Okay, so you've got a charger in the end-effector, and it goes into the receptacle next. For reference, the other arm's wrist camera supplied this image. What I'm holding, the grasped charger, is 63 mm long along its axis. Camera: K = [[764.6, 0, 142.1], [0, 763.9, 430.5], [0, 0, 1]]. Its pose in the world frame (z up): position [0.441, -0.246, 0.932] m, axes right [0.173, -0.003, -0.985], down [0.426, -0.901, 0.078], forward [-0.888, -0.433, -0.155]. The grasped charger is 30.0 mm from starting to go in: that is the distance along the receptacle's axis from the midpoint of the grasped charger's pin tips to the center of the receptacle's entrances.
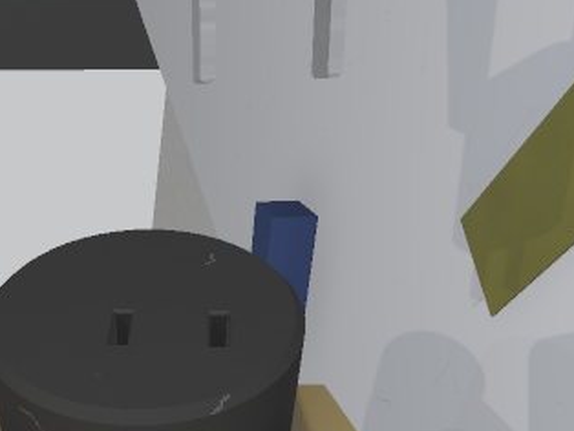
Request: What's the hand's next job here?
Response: Swing the charger's tail end 2 deg to the right and 20 deg toward the viewer, pivoting on its tip. Roll it 8 deg clockwise, as seen from its tail end. Shift the charger 9.9 mm to the left and 2.1 mm toward the viewer. Then push it straight in.
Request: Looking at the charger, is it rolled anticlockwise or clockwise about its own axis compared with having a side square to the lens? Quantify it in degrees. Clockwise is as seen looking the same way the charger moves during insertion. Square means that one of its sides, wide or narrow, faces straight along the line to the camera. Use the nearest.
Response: anticlockwise, 12 deg
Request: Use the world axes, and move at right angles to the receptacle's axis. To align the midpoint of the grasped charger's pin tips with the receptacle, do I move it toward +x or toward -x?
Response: -x
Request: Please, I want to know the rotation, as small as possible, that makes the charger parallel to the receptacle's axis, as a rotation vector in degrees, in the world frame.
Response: [3, 1, -20]
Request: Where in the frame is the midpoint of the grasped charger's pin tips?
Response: (265, 80)
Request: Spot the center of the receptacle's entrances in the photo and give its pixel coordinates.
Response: (169, 327)
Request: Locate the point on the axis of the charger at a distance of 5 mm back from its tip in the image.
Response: (266, 26)
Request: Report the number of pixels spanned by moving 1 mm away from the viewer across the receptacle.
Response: 4.7
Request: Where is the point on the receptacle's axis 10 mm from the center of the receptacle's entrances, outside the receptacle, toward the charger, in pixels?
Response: (169, 260)
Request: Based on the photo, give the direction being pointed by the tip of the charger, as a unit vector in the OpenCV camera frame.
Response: [0.04, 0.92, 0.40]
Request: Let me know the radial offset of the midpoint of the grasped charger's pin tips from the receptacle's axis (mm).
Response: 10.2 mm
